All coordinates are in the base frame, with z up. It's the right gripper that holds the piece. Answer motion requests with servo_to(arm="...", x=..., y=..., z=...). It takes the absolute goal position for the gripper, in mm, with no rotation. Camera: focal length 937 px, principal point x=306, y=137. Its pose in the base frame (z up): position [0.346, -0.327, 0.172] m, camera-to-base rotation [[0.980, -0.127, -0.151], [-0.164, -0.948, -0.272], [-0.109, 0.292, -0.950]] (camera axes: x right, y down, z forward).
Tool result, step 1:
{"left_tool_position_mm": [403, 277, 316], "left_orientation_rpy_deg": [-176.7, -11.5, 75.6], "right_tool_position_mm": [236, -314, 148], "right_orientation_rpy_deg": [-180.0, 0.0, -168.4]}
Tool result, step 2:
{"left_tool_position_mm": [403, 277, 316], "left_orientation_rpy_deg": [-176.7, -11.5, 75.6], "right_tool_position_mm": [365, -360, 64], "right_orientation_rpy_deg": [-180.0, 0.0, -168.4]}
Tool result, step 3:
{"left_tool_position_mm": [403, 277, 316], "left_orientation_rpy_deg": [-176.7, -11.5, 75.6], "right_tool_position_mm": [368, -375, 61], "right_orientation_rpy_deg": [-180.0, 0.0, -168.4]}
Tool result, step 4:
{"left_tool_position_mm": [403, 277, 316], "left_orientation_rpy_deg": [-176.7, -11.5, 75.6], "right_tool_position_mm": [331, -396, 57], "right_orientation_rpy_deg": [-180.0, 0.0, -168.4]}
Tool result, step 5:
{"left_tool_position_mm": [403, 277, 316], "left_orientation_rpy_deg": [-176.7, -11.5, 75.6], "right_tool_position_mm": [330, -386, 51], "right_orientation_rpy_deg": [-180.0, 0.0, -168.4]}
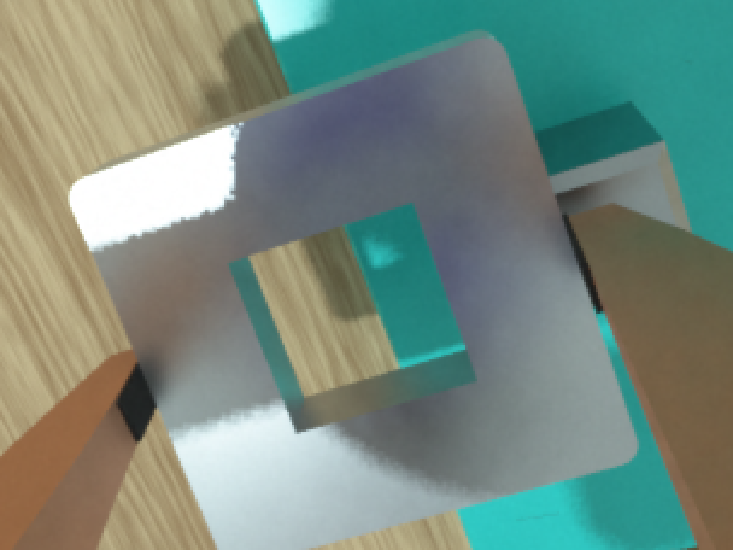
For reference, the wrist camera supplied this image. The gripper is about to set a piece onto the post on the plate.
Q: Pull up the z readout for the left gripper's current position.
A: 316

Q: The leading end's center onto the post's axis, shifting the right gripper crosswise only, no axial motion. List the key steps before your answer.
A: Now at [330, -386, 51]
Move by [37, 3, 0]
x: 330 + 37 = 367
y: -386 + 3 = -383
z: 51 + 0 = 51
So: servo_to(arm="right", x=367, y=-383, z=51)
